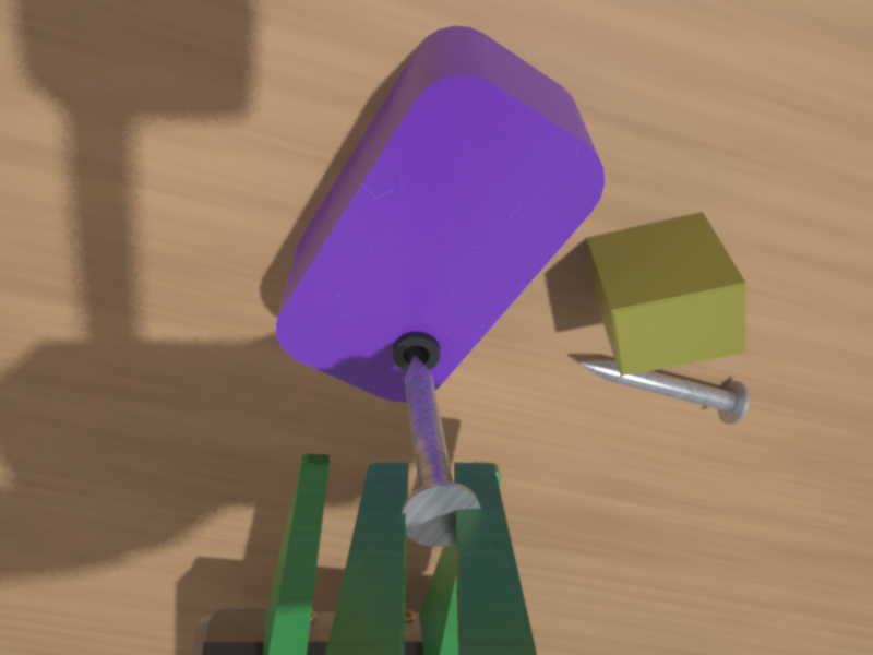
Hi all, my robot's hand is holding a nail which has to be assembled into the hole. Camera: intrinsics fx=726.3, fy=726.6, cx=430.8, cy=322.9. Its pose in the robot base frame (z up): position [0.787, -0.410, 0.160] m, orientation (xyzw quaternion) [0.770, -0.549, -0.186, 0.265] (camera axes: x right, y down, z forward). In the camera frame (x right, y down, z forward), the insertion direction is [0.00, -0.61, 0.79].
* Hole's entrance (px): (416, 355)

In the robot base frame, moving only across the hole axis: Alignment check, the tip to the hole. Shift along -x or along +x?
-x

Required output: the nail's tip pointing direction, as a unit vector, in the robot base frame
[-0.19, 0.04, -0.98]

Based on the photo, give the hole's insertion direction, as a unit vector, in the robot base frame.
[0.00, 0.00, -1.00]

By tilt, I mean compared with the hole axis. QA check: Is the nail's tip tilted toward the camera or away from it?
The tip is tilted 10° away from the camera.
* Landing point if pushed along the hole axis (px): (415, 343)
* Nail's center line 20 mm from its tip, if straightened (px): (413, 423)

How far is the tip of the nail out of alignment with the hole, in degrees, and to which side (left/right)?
5 degrees, left

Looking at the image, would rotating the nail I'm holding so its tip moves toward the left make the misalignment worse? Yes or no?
Yes
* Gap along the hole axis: 4.9 mm
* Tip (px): (415, 357)
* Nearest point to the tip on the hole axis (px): (416, 369)

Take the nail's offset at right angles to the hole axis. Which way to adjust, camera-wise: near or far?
Far.

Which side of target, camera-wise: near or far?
Near.
